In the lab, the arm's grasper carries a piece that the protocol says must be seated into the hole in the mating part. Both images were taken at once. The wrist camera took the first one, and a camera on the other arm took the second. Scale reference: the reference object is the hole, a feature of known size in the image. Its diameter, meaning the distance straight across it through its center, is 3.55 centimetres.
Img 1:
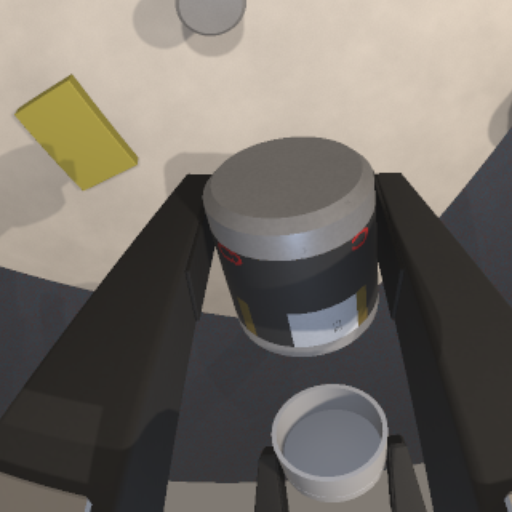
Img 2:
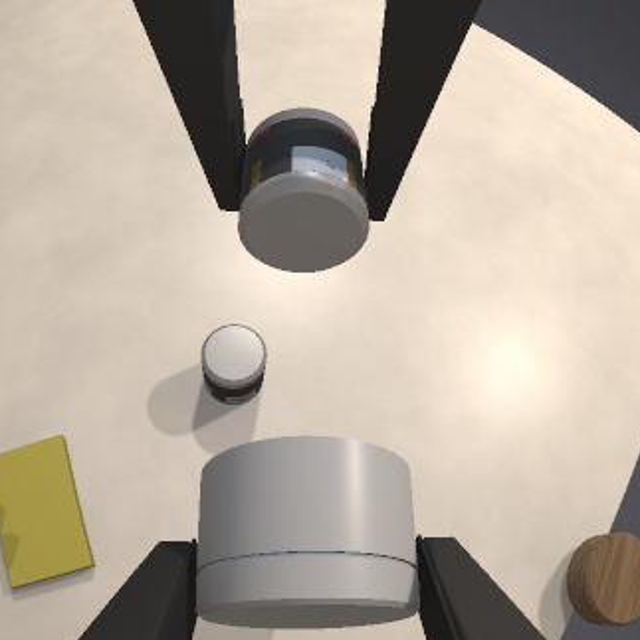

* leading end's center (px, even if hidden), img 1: (308, 306)
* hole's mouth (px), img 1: (329, 430)
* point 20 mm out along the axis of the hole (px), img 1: (324, 402)
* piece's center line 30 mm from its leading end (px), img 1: (290, 203)
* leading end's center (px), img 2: (303, 235)
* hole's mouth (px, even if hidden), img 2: (305, 480)
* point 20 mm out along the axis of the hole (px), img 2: (304, 387)
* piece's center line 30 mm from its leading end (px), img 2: (303, 164)
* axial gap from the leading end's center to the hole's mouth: 0.0648 m
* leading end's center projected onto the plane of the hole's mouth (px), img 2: (305, 482)
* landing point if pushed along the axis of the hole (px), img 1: (329, 427)
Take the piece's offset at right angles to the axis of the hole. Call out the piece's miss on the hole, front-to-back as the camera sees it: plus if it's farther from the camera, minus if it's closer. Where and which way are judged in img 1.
+1.3 mm
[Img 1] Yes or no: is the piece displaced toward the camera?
No
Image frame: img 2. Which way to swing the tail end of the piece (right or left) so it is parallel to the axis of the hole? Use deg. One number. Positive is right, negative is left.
+0.3
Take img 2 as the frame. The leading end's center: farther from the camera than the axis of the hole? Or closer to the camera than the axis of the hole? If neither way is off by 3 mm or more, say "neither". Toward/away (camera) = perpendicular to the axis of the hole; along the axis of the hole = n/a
neither
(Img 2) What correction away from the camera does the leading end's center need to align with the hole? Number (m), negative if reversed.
-0.0013
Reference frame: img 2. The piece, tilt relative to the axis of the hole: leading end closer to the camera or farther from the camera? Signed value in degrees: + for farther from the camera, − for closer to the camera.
0.0
